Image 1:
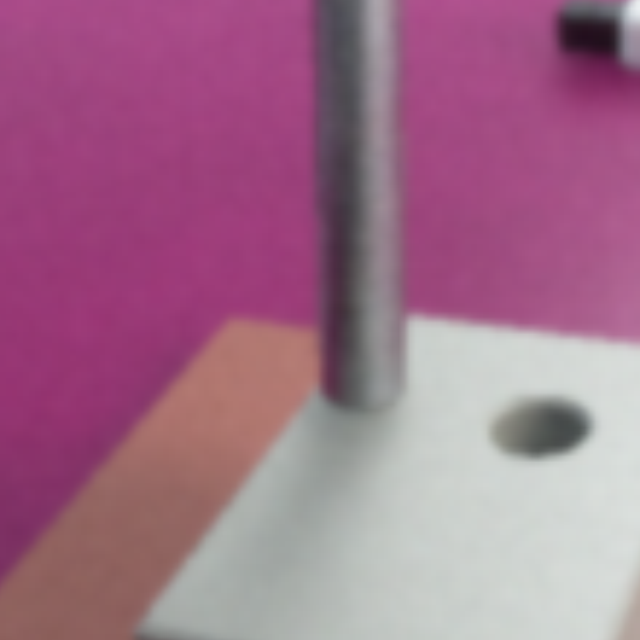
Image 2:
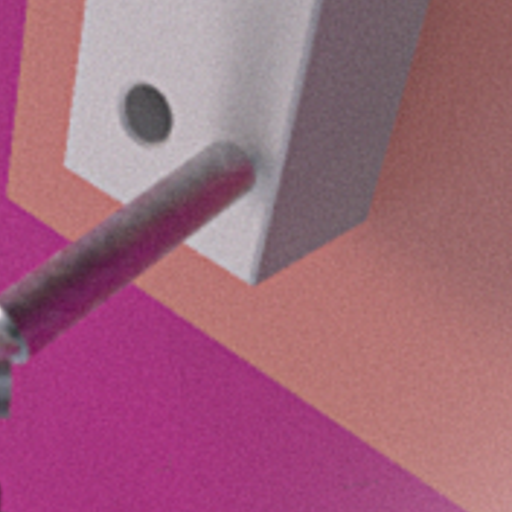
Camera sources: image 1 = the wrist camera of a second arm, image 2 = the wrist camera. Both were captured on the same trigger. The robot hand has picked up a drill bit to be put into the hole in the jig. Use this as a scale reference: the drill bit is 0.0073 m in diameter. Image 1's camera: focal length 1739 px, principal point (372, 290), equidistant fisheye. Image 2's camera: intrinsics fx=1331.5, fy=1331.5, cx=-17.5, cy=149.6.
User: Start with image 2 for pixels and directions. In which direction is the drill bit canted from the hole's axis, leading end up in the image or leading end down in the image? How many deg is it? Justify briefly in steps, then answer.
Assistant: Leading end at (235, 164)
30 mm back along its center line: (54, 297)
If it were straight, that would be at (55, 253)
The difference has a component of 41.3 px down in the image
At about 9.47 px/mm, that's 41.3 / 9.47 = 4.4 mm
Its back end leans asin(4.4 / 30) = 8° that way, so its leading end points up in the image
Final answer: Up, 8°
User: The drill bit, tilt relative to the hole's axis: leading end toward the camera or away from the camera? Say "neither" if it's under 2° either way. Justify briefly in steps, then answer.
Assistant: Leading end at (235, 164)
30 mm back along its center line: (54, 297)
If it were straight, that would be at (55, 253)
The difference has a component of 23.3 px away from the camera
At about 5.74 px/mm, that's 23.3 / 5.74 = 4.1 mm
Its back end leans asin(4.1 / 30) = 8° that way, so its leading end points toward the camera
Final answer: Toward
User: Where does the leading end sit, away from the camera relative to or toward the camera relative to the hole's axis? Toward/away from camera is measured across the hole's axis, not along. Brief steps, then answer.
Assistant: Image 2: leading end at (235, 164), hole at (145, 114)
Image 1: leading end at (363, 398), hole at (537, 425)
Let g be the gap along the axis, d the offset away from image 2's camera, and s the offset downward in image 2
s ≈ 10.0 mm
In image 2 it looks -7.4 mm out along the axis: 0.72 g + 0.69 d - 0.03 s = -7.4
In image 1 it looks -14.4 mm across the axis (right is positive): 0.89 d - 0.46 s = -14.4
Solving: g = 0.7 mm, d = -11.0 mm
Final answer: Toward
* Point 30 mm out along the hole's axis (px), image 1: (525, 82)
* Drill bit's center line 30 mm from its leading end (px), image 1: (358, 41)
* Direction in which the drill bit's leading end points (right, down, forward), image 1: [0.01, 0.95, 0.31]
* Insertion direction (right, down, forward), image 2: [0.74, -0.30, 0.60]
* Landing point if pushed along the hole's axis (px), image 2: (238, 162)
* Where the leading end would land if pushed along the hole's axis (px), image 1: (363, 405)
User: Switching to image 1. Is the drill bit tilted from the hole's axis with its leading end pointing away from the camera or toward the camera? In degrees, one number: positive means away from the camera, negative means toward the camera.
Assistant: -11
